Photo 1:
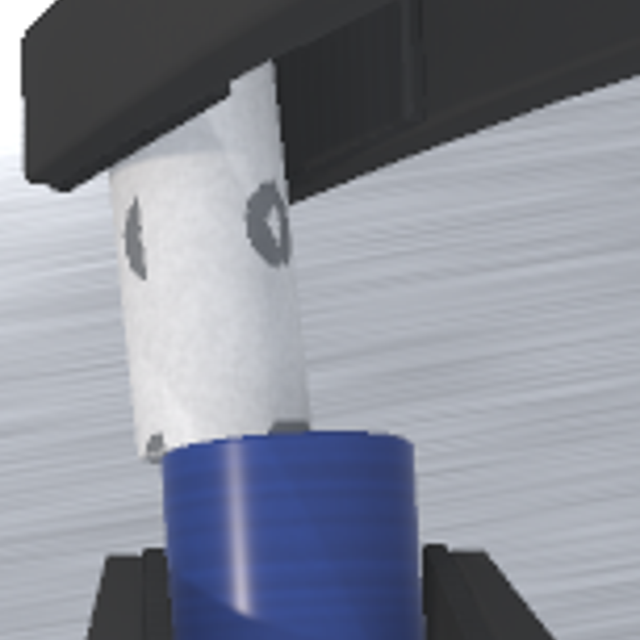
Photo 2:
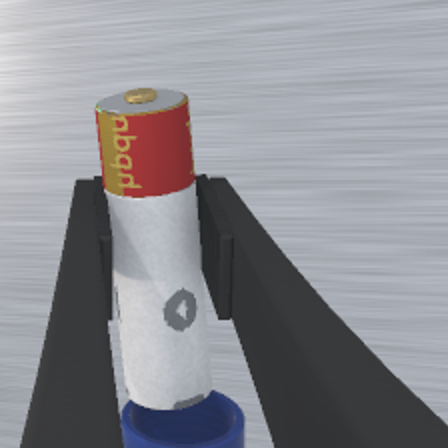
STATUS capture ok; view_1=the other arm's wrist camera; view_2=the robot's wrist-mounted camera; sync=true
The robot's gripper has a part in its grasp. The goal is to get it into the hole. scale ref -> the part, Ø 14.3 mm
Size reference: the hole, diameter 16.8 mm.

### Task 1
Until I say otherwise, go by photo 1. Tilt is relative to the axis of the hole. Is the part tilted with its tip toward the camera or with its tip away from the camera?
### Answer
It's tilted 2° with its tip away from the camera.
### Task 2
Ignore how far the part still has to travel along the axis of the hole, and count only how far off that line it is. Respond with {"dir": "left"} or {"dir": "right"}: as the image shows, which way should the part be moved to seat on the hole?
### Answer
{"dir": "right"}
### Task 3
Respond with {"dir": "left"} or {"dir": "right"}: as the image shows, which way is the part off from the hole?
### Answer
{"dir": "left"}
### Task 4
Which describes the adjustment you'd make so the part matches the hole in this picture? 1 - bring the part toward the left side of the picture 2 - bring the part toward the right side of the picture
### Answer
2
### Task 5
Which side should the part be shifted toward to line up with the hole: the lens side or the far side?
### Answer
the lens side
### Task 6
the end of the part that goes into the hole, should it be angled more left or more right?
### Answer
left
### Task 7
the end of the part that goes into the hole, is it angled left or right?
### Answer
right
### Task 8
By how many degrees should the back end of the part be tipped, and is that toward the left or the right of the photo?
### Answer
3°, toward the right.
